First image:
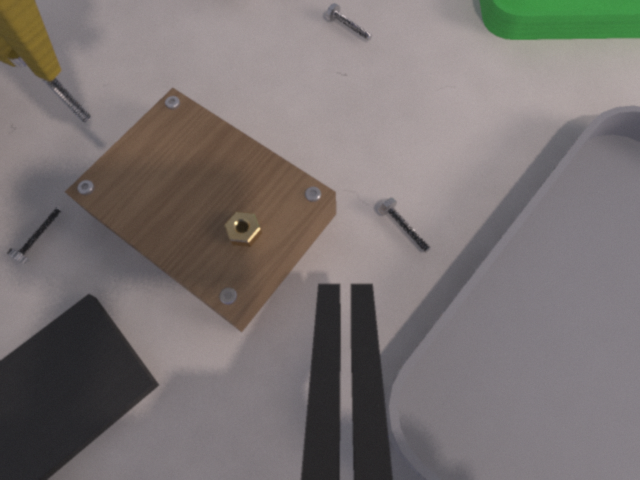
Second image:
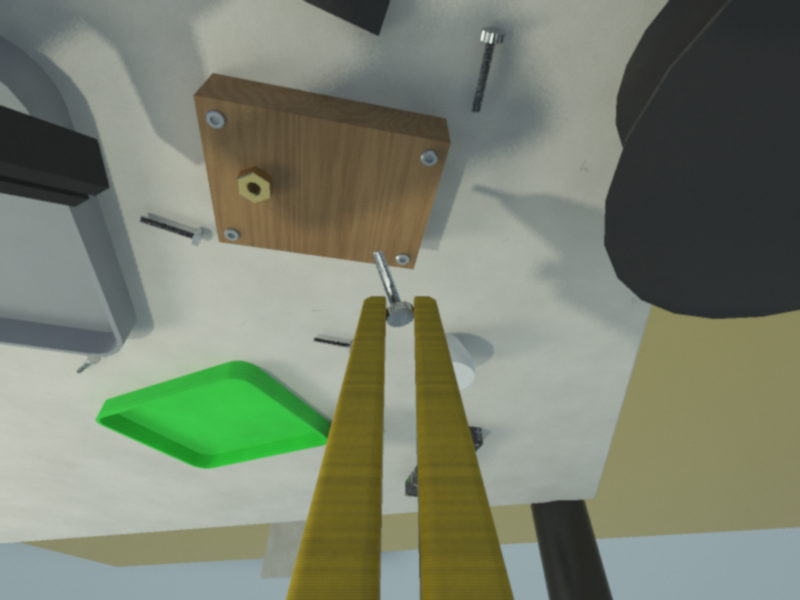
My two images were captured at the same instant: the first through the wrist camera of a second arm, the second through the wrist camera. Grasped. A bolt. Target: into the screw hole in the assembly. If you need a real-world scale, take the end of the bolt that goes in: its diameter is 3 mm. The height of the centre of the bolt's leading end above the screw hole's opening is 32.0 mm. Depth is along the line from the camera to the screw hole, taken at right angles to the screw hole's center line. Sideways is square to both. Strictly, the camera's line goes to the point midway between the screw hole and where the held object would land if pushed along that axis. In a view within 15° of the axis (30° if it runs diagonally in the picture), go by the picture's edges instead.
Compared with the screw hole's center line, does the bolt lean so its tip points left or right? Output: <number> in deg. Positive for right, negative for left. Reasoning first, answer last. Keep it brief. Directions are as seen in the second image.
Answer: Tip at (377, 254)
20 mm back along its center line: (398, 309)
If it were straight, that would be at (374, 309)
The difference has a component of 22.5 px right
At about 4.06 px/mm, that's 22.5 / 4.06 = 5.5 mm
Its back end leans asin(5.5 / 20) = 16° that way, so its tip points left
Answer: -16
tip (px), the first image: (86, 118)
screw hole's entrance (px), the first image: (241, 226)
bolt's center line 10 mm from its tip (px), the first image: (60, 90)
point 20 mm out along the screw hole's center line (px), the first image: (228, 197)
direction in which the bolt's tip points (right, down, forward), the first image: [0.27, 0.50, 0.82]
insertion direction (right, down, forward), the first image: [0.04, 0.37, 0.93]
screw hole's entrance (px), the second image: (253, 189)
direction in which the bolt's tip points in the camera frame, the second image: [-0.28, -0.73, 0.62]
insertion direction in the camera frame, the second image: [0.00, -0.74, 0.68]
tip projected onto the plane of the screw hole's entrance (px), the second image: (381, 189)
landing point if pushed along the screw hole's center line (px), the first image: (133, 177)
